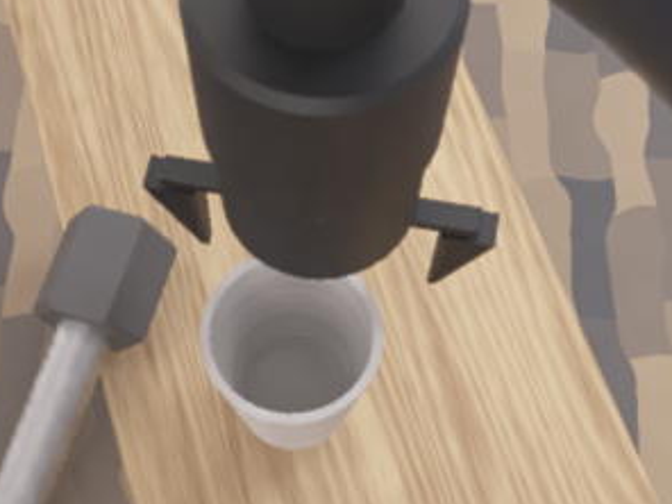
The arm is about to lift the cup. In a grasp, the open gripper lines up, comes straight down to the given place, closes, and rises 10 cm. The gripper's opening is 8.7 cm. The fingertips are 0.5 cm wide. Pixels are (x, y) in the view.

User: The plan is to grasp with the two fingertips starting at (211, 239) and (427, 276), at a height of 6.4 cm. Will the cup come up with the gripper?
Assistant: No.
